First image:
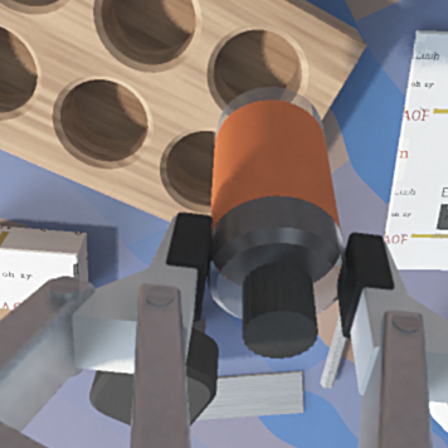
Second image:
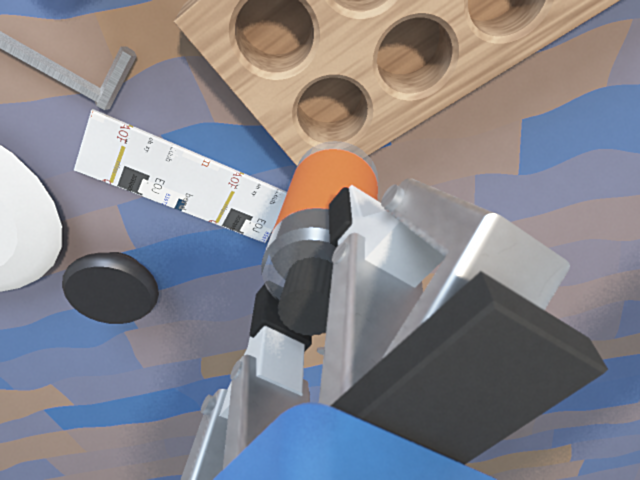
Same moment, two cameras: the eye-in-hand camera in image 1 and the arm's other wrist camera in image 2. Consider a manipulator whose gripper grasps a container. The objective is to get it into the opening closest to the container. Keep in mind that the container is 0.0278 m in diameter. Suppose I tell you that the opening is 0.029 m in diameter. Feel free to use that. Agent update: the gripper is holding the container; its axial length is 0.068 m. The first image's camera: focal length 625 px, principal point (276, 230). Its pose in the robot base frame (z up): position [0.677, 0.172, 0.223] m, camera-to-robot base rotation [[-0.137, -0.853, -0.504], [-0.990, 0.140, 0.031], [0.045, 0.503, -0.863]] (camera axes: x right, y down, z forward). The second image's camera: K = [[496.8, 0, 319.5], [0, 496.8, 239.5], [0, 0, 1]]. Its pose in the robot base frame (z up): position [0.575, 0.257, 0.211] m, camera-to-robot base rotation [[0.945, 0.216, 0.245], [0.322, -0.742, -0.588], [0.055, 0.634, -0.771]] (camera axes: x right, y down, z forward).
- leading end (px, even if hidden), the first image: (269, 130)
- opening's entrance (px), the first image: (257, 76)
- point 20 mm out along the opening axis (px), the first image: (259, 96)
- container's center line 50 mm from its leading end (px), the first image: (276, 266)
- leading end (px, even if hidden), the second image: (337, 177)
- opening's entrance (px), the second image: (332, 114)
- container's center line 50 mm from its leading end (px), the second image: (318, 266)
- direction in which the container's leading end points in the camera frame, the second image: [0.12, -0.55, 0.82]
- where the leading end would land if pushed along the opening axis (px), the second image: (328, 117)
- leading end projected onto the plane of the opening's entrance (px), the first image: (264, 79)
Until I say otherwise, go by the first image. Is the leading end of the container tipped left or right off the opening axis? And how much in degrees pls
right, 1°
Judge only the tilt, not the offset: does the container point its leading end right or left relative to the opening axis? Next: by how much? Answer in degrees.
right, 1°
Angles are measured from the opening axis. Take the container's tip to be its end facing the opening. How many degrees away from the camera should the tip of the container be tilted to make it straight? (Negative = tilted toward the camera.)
12°
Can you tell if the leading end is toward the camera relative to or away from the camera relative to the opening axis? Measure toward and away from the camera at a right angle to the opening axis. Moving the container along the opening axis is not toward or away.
away
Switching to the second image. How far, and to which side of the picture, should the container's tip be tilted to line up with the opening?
9° to the left
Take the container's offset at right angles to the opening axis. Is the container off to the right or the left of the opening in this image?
The left
